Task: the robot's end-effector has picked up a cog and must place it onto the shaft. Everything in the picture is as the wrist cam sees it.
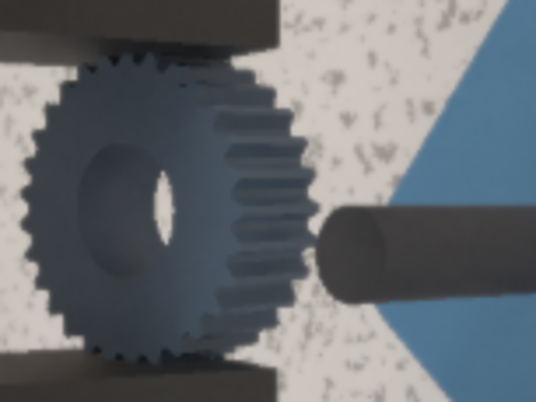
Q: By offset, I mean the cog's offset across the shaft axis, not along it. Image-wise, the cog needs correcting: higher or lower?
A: Lower

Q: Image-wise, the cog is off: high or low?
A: High

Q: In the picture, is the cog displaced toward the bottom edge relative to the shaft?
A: No

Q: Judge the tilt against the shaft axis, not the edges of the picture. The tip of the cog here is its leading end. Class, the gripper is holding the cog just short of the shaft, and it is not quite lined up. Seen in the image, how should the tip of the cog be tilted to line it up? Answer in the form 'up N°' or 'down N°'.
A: down 2°

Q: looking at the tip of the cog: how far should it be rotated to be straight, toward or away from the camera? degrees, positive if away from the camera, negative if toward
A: -8°

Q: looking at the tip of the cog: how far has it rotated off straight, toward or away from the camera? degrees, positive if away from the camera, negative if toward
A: +8°
